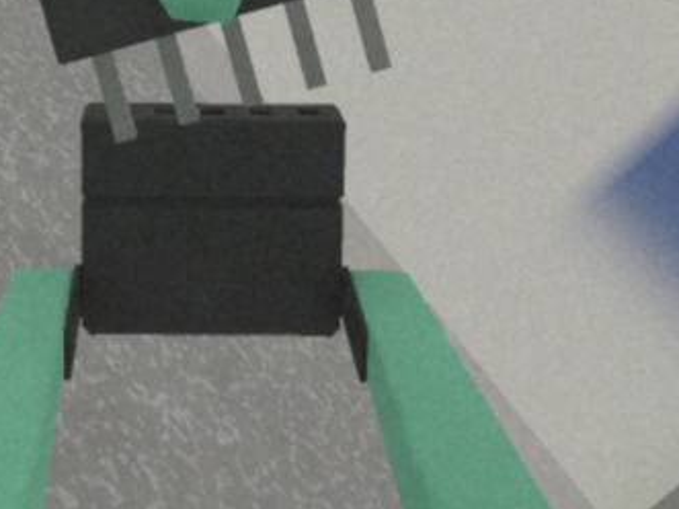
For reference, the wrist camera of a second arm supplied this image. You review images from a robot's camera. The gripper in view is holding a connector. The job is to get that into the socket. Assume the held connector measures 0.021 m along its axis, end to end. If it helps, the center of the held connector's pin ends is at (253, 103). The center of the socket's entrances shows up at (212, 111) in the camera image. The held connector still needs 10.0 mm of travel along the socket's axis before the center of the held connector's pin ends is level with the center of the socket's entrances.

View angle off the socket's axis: 74.6°
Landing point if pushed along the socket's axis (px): (251, 227)
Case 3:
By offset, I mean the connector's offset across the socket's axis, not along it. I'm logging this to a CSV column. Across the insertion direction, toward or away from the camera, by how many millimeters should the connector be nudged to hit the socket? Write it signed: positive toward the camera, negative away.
-33.8
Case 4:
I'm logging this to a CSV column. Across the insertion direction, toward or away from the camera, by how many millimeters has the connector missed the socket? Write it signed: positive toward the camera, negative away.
33.8
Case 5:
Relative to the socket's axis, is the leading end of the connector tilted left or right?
Right
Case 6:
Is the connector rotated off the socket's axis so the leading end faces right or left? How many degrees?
16.4° right
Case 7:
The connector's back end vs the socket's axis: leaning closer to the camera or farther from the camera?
Farther
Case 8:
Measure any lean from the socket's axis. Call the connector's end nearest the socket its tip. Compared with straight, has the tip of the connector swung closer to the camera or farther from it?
closer
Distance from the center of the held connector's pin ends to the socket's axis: 34.0 mm
